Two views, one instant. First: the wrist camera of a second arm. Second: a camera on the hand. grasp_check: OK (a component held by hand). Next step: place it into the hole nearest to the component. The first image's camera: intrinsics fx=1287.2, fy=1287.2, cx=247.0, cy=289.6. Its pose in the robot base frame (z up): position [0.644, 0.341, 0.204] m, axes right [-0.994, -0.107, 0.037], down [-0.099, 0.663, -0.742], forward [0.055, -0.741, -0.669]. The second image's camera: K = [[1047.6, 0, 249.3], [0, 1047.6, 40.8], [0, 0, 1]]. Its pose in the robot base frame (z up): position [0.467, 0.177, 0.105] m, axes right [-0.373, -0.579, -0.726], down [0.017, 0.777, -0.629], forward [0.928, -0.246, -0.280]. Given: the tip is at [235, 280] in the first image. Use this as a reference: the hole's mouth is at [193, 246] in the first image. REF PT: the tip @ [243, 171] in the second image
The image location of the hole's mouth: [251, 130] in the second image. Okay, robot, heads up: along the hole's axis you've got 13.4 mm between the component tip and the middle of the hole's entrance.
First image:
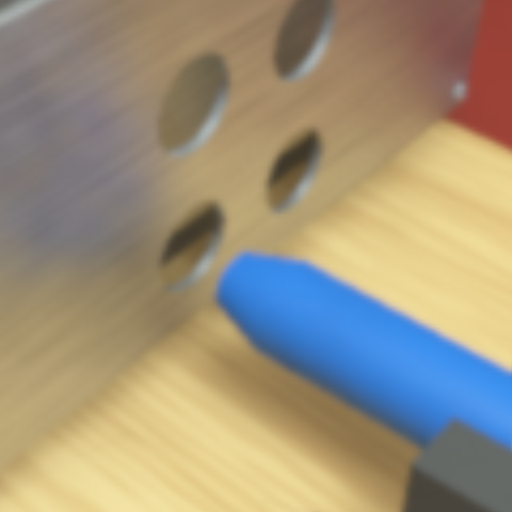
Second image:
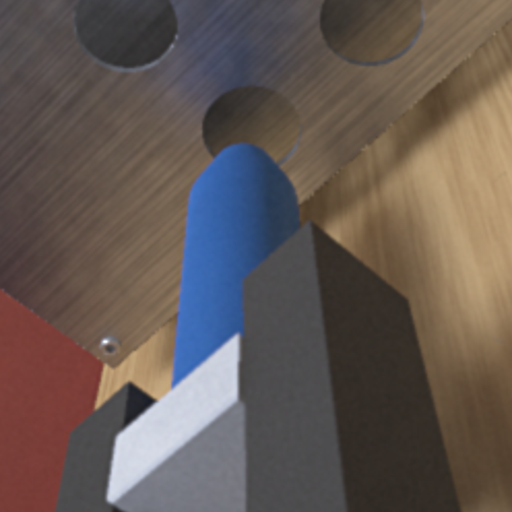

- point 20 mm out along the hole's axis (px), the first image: [268, 288]
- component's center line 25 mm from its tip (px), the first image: [335, 336]
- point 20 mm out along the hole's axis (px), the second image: [252, 180]
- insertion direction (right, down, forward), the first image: [-0.78, -0.44, 0.45]
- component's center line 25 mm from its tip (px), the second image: [243, 244]
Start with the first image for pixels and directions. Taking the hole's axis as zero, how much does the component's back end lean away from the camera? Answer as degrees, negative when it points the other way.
0.0
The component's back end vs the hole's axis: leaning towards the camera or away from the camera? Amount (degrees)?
0.0°
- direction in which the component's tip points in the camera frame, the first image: [-0.78, -0.44, 0.45]
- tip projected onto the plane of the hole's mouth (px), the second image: [243, 138]
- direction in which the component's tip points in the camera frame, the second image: [0.00, -0.40, 0.91]
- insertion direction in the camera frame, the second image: [0.00, -0.40, 0.91]
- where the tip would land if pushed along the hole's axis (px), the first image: [185, 252]
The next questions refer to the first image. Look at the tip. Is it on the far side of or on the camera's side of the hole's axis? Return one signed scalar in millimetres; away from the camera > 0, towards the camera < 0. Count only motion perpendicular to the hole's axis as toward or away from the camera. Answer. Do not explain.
-1.6
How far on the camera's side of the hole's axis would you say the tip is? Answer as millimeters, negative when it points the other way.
1.6
